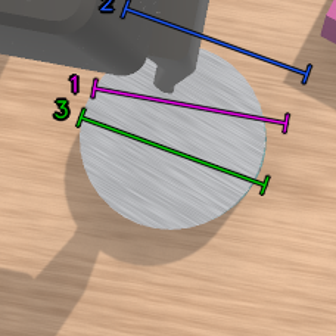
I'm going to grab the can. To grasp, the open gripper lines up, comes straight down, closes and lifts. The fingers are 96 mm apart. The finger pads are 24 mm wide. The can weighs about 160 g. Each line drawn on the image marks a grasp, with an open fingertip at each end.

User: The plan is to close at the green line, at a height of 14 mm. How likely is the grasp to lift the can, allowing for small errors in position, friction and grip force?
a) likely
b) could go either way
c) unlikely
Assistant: a
